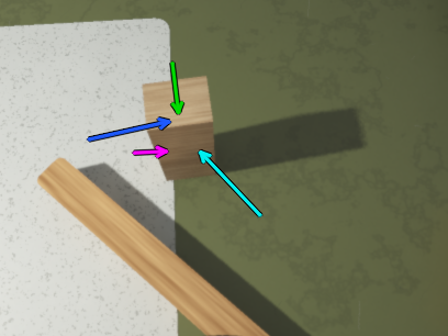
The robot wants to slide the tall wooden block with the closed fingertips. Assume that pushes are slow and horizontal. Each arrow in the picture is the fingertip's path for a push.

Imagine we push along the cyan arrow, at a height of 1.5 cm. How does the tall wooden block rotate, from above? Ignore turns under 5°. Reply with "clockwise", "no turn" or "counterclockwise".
counterclockwise
